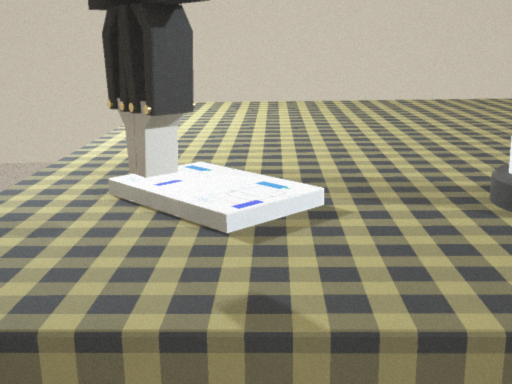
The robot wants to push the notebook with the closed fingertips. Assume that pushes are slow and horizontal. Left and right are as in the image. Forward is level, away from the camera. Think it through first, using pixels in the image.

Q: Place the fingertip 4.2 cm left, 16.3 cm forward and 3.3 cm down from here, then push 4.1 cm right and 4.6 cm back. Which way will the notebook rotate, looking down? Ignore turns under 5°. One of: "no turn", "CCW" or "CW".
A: Center of mass: [211, 191]
Path: [138, 170] to [181, 183]
The line of the push goes through the center of mass.
That leaves almost no lever to turn it.
Answer: no turn
